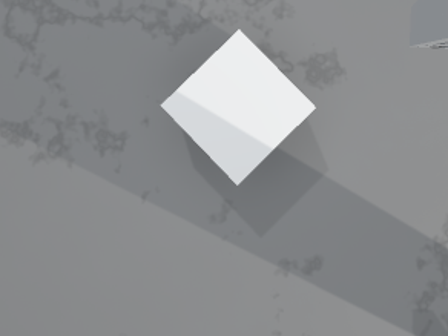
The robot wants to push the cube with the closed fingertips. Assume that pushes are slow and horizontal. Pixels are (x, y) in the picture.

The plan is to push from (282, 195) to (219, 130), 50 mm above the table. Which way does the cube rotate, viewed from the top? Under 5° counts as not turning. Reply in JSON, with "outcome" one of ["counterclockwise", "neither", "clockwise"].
{"outcome": "clockwise"}
